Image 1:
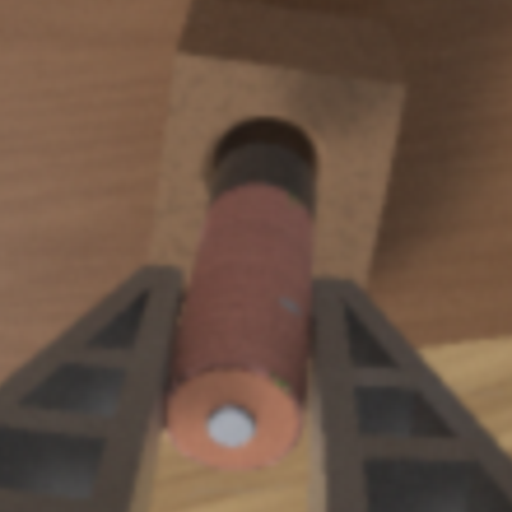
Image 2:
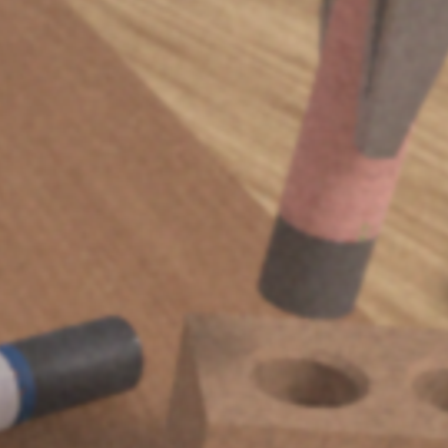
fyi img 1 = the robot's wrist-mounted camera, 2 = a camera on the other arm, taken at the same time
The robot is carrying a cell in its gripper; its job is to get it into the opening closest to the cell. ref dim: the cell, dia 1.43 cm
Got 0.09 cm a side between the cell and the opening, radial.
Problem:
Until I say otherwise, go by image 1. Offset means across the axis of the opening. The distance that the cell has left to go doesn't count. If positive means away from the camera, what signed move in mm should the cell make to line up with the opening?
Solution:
+3 mm
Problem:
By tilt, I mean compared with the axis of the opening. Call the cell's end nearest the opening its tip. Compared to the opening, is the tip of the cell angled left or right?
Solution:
Right.
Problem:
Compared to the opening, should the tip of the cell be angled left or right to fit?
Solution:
Left.
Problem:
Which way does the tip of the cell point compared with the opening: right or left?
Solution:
Right
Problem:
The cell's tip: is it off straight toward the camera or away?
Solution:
Toward, by 3°.
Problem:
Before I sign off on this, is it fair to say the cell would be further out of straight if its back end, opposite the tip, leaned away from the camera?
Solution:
Yes
